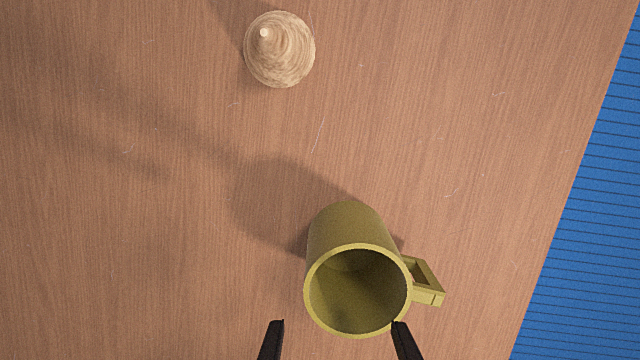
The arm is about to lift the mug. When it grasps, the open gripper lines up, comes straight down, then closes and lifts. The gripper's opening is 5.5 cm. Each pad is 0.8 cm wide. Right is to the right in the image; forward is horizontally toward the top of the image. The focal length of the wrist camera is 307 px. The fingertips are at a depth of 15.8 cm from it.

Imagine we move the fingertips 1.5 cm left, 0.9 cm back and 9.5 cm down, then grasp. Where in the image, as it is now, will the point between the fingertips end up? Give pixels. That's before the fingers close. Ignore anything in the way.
(312, 253)

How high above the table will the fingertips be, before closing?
1.6 cm

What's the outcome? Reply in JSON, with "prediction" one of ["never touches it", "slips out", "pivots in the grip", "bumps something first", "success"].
{"prediction": "success"}
